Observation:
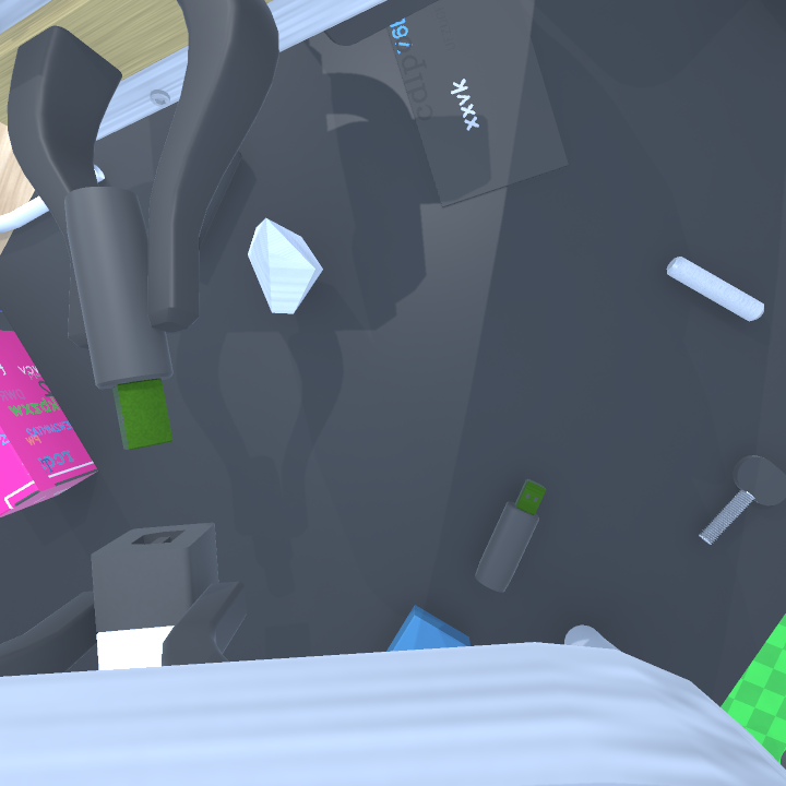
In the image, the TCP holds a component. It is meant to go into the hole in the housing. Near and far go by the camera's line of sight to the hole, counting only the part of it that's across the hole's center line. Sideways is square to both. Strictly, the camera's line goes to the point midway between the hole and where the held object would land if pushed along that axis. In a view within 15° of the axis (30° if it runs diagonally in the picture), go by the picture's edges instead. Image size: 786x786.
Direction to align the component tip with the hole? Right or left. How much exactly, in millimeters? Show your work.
Tip at (147, 445), hole at (157, 537)
Gap along the axis ≈ 17.1 mm
Pushed straight in, it lands at (154, 536)
Its miss has a component of 3.8 px left
Scale that way ≈ 5.93 px/mm
Offset = 3.8 / 5.93 = 0.6 mm
Answer: 0.6 mm right
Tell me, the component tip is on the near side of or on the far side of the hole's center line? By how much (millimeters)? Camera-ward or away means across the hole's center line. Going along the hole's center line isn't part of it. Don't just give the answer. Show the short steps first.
Tip at (147, 445), hole at (157, 537)
Gap along the axis ≈ 17.1 mm
Pushed straight in, it lands at (154, 536)
Its miss has a component of 1.3 px to the far side
Scale that way ≈ 1.24 px/mm
Offset = 1.3 / 1.24 = 1.0 mm
Answer: 1.0 mm to the far side
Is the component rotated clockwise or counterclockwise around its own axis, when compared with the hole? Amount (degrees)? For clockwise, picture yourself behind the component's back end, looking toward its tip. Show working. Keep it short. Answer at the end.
Across its tip, its midline runs from (126, 450) to (168, 441)
Matched to the hole, that would run from (128, 449) to (167, 442)
So it's rolled about 33° counterclockwise
Answer: 33 degrees counterclockwise
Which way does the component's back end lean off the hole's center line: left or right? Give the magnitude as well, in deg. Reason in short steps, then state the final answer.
Tip at (147, 445)
30 mm back along its center line: (118, 287)
If it were straight, that would be at (136, 285)
The difference has a component of 18.6 px left
At about 5.95 px/mm, that's 18.6 / 5.95 = 3.1 mm
Its back end leans asin(3.1 / 30) = 6° that way, so its tip points right
Answer: 6 degrees left
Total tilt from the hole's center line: 6 degrees
